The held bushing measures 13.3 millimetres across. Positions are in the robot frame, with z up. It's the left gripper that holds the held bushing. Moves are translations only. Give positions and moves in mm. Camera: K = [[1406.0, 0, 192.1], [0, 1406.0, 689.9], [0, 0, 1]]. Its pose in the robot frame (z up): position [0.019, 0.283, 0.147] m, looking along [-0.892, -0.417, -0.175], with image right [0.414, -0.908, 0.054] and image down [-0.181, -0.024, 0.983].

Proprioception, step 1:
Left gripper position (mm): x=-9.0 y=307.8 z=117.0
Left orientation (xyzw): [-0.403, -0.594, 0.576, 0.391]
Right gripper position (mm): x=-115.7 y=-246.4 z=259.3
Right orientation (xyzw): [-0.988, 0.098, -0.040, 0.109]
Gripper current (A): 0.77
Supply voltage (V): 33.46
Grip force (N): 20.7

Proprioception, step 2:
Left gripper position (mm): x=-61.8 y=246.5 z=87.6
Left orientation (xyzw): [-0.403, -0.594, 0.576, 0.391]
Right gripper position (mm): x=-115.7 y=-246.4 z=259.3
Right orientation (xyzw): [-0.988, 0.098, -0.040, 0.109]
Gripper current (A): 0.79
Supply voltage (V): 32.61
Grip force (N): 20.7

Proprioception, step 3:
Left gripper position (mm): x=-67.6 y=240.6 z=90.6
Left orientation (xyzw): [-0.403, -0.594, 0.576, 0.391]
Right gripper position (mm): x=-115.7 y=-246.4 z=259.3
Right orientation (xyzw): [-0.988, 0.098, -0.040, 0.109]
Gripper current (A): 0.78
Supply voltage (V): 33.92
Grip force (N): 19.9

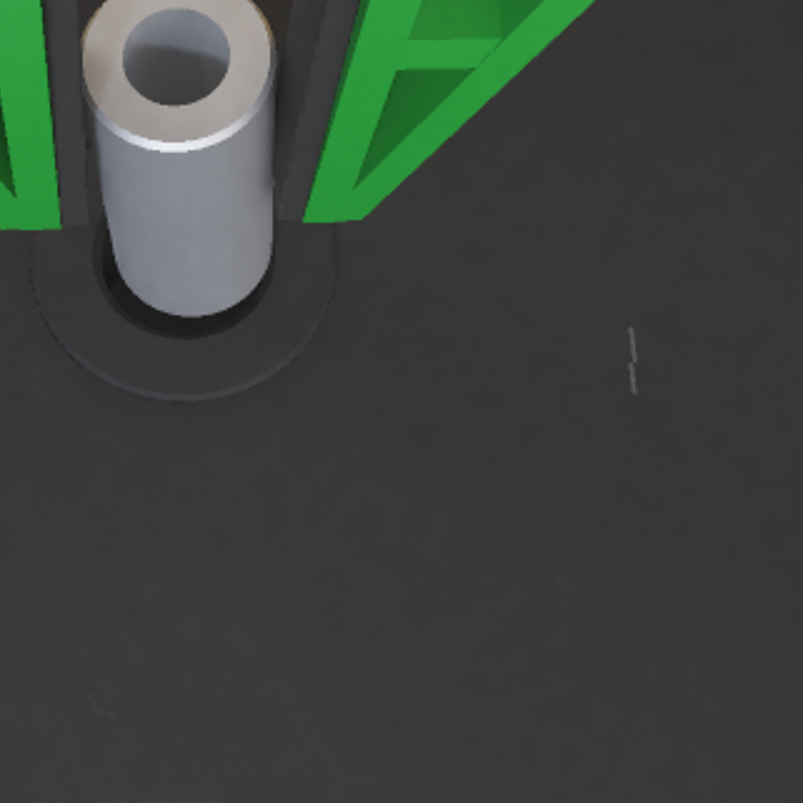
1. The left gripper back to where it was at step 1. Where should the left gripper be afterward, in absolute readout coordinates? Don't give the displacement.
x=-9.0 y=307.8 z=117.0
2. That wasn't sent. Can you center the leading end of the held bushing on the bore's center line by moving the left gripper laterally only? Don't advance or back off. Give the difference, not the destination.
x=-0.3 y=0.7 z=0.2
